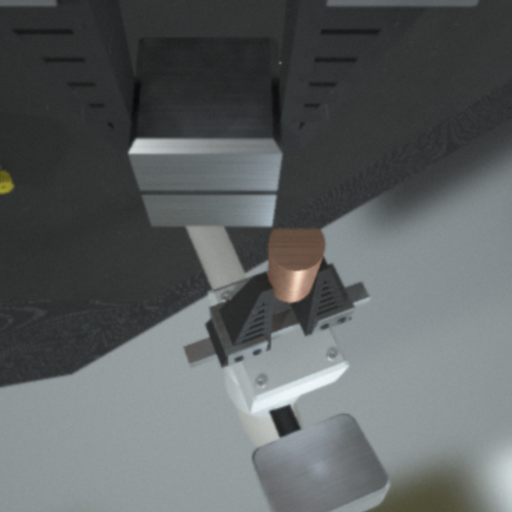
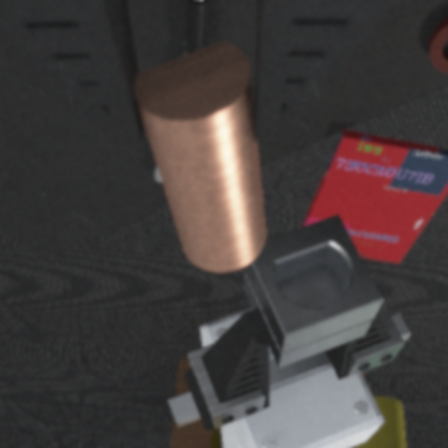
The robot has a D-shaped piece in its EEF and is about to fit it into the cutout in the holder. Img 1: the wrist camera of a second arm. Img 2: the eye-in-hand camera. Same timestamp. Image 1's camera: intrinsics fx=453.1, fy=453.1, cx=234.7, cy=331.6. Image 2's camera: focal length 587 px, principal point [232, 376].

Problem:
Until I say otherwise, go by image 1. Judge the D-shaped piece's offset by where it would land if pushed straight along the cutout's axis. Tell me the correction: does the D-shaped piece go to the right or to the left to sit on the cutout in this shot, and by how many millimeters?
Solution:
To the left, 22.2 millimeters
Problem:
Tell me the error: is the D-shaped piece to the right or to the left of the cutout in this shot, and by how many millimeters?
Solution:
To the right, 22.2 millimeters
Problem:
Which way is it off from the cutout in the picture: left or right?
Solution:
Right
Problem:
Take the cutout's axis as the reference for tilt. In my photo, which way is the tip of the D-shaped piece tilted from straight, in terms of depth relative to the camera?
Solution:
Toward the camera
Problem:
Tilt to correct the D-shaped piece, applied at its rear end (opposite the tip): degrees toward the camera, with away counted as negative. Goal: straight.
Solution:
8°
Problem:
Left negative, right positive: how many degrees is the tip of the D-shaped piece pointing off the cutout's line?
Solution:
-3°
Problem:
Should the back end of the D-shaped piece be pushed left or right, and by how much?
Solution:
Left, 3°
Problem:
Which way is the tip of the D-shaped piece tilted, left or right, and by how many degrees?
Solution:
Left, 3 degrees
